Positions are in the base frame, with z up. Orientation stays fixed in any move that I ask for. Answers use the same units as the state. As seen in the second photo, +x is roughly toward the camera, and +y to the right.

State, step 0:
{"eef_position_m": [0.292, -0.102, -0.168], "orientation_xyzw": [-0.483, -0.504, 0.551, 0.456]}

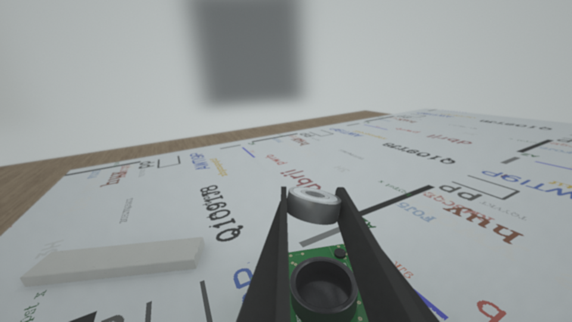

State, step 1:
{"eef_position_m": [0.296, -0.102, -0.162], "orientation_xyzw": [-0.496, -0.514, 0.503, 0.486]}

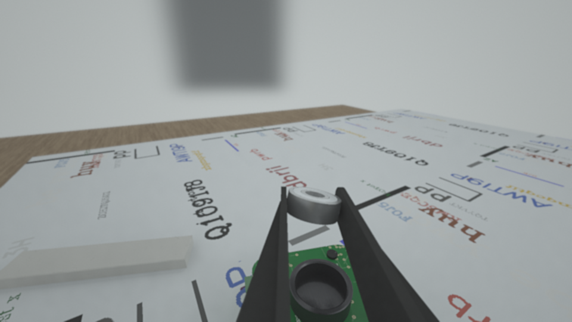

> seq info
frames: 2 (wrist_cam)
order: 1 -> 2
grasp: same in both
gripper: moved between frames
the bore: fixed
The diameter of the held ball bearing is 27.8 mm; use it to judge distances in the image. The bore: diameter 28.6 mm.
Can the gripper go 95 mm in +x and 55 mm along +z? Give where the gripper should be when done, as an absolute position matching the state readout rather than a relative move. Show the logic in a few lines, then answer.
Now at [0.296, -0.102, -0.162]
Move by [0.095, 0.000, 0.055]
x: 0.296 + 0.095 = 0.391
y: -0.102 + 0.000 = -0.102
z: -0.162 + 0.055 = -0.107
Final answer: [0.391, -0.102, -0.107]

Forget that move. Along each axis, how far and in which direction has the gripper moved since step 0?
[0.004, 0.000, 0.006]

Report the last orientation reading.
[-0.496, -0.514, 0.503, 0.486]

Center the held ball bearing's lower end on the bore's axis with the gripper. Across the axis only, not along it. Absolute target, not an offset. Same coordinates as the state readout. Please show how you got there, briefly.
Now at [0.296, -0.102, -0.162]
Move by [0.010, 0.007, 0.000]
x: 0.296 + 0.010 = 0.306
y: -0.102 + 0.007 = -0.095
z: -0.162 + 0.000 = -0.162
Final answer: [0.306, -0.095, -0.162]
